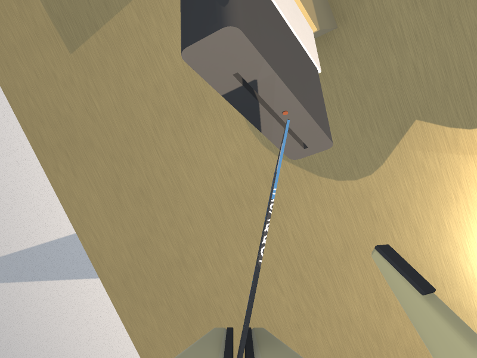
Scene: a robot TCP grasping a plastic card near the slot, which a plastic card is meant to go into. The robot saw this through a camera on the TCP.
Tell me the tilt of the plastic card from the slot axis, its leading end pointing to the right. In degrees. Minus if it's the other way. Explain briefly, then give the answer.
Leading end at (280, 153)
50 mm back along its center line: (250, 301)
If it were straight, that would be at (301, 302)
The difference has a component of 51.6 px to the left
At about 3.35 px/mm, that's 51.6 / 3.35 = 15.4 mm
Its rear end leans asin(15.4 / 50) = 18° that way, so its leading end points to the right
Answer: +18
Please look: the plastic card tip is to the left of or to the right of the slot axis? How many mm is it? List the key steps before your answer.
Leading end at (280, 153), slot at (275, 116)
Gap along the axis ≈ 14.2 mm
Pushed straight in, it lands at (275, 118)
Its miss has a component of 0.5 px to the left
Scale that way ≈ 2.83 px/mm
Offset = 0.5 / 2.83 = 0.2 mm
Answer: Left, 0.2 mm
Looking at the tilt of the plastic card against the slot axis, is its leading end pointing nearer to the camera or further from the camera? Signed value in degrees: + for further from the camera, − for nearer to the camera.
-8
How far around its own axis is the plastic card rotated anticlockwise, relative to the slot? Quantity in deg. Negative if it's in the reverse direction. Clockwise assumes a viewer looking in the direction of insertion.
-31
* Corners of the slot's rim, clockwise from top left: (233, 75), (238, 73), (307, 147), (303, 148)
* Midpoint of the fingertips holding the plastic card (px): (239, 345)
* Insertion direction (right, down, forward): [-0.07, -0.89, 0.46]
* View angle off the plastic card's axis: 69 deg
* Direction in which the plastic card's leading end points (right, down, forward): [0.21, -0.94, 0.28]
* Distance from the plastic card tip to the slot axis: 1.6 mm
